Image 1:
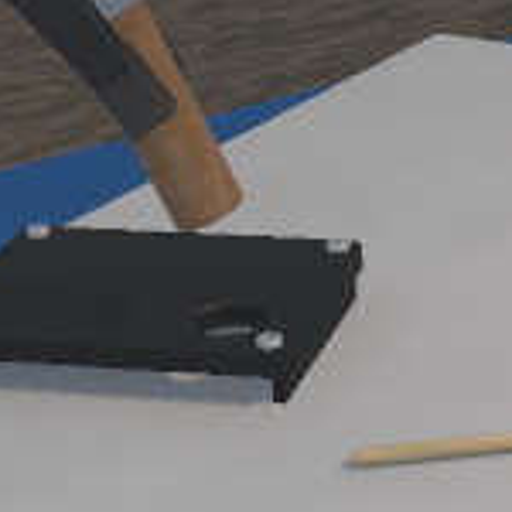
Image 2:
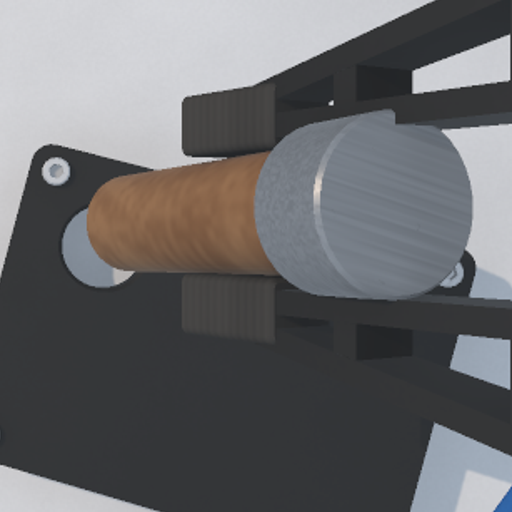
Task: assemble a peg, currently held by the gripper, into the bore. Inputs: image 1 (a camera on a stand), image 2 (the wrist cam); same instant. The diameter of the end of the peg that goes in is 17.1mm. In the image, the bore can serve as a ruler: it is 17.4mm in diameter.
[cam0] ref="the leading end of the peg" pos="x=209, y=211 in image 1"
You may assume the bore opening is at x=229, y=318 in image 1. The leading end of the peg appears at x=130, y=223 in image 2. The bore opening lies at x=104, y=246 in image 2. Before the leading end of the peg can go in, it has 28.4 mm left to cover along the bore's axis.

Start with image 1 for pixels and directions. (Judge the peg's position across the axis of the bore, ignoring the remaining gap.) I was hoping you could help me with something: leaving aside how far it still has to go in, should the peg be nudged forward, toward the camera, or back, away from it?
back
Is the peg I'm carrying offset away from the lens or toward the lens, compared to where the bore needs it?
It's offset toward the lens.
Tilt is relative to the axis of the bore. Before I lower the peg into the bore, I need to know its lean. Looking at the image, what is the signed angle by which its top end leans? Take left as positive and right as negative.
21.3°
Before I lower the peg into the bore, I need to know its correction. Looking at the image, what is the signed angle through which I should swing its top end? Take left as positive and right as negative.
-21.3°
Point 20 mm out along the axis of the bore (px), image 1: x=222, y=238
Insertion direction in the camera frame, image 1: [0.07, 0.93, 0.35]
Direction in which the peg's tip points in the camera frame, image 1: [0.42, 0.84, 0.33]
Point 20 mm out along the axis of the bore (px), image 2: x=114, y=246
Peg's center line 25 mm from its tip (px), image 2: x=208, y=217
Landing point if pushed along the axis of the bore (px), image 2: x=113, y=225
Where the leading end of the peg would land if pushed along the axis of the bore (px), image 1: x=220, y=326
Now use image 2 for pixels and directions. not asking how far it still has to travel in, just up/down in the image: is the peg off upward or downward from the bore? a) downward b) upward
b
